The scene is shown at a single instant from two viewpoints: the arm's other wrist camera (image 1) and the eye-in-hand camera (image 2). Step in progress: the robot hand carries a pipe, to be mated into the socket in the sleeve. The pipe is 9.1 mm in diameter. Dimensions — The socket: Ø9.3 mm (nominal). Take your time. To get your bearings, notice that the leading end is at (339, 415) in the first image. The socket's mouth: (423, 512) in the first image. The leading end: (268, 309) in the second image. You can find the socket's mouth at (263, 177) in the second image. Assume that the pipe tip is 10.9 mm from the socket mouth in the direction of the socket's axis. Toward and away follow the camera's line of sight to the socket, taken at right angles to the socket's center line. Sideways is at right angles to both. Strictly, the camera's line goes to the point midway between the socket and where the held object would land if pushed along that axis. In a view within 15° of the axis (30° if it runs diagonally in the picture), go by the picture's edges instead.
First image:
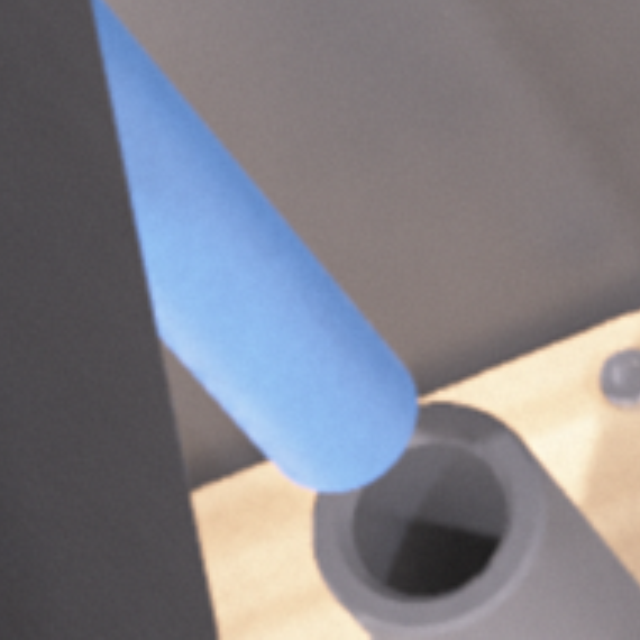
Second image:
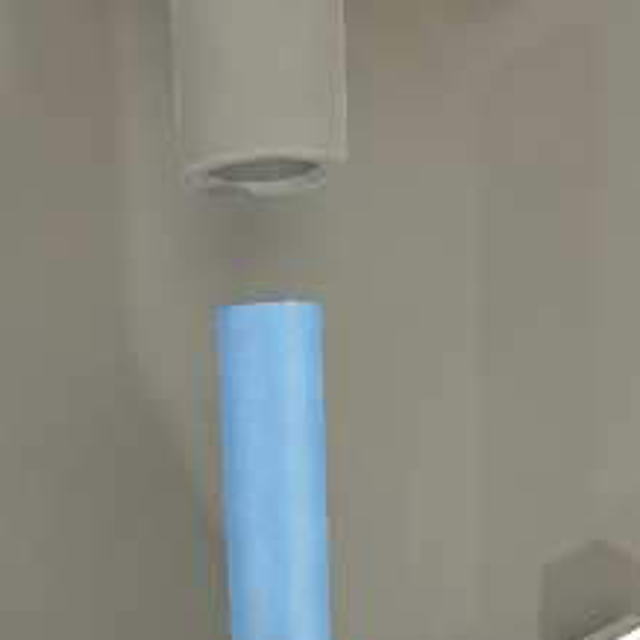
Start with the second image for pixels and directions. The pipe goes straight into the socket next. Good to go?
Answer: Yes. It's lined up and straight, so push it straight in.
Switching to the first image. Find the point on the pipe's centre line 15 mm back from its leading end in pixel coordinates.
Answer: (214, 269)
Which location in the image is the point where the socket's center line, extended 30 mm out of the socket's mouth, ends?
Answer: (177, 225)
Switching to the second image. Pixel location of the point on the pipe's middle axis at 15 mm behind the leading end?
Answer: (274, 484)
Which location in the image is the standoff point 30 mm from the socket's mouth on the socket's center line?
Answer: (276, 530)
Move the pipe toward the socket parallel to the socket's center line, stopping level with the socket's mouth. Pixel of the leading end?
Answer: (263, 177)
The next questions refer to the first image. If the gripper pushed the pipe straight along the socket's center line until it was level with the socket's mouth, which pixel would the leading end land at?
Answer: (423, 512)
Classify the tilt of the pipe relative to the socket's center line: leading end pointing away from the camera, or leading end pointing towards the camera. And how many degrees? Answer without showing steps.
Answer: 0 deg
